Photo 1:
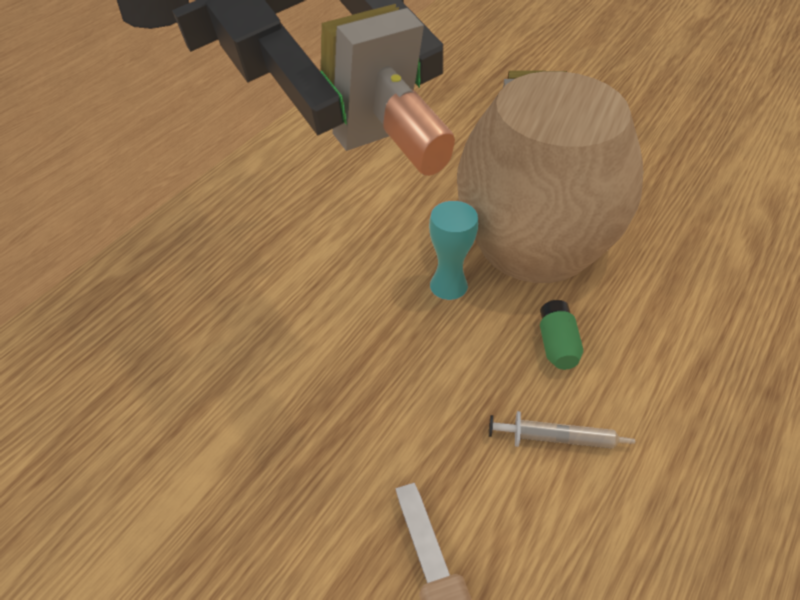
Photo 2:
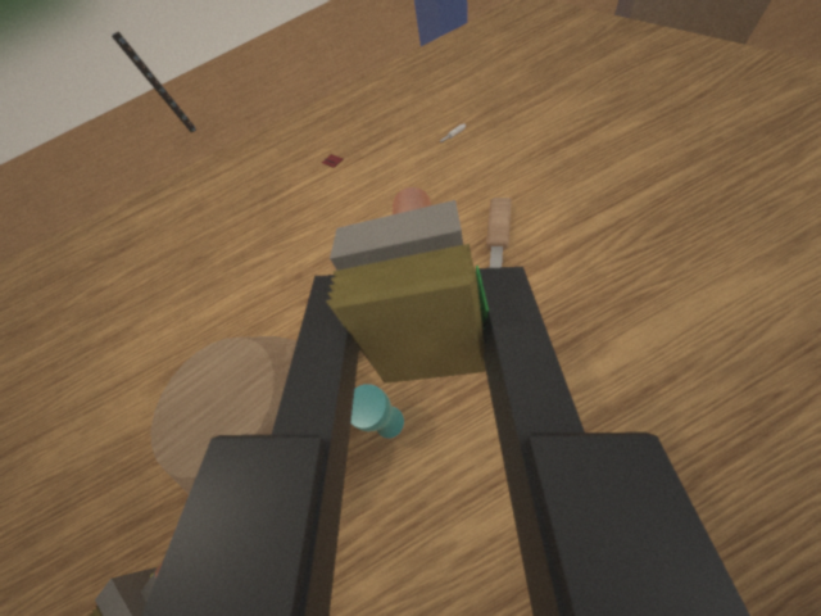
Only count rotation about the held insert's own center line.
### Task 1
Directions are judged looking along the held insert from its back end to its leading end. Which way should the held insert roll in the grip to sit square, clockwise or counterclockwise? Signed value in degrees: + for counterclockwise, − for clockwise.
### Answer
-11

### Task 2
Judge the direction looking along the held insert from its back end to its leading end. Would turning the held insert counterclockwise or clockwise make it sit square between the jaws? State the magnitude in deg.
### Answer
Clockwise, 11°
